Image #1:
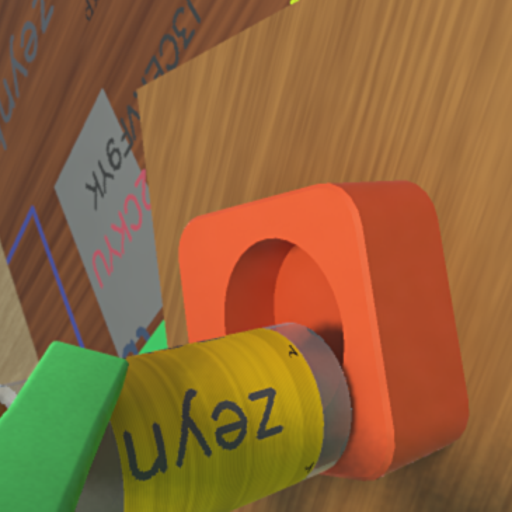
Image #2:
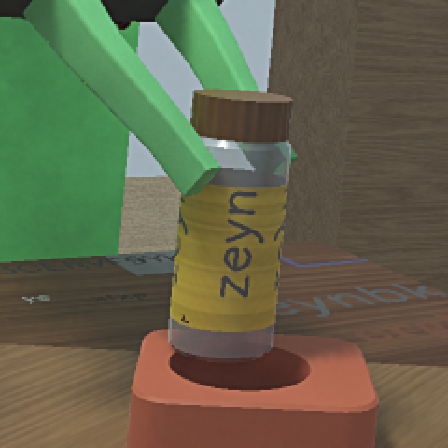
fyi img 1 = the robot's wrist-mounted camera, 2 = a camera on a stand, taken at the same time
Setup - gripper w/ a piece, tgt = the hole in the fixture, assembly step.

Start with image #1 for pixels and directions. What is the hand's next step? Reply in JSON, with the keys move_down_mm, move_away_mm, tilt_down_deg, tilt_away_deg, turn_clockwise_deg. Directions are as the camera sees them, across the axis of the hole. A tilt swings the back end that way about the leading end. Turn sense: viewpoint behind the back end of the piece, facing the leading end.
{"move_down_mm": -14.8, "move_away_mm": 3.7, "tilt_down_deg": 0, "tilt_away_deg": 0, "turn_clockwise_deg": 0}
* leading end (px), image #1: (304, 394)
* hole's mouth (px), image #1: (278, 329)
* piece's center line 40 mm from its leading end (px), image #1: (138, 447)
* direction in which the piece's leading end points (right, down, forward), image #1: [0.72, -0.02, 0.70]
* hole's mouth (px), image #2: (240, 364)
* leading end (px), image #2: (219, 347)
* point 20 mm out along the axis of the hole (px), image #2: (246, 296)
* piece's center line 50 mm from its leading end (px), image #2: (235, 182)
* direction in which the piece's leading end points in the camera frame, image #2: [-0.09, 1.00, 0.01]
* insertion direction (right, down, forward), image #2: [-0.09, 1.00, 0.01]
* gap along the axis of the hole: 0 mm
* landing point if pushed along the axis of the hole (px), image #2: (219, 347)
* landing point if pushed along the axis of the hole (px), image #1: (305, 394)
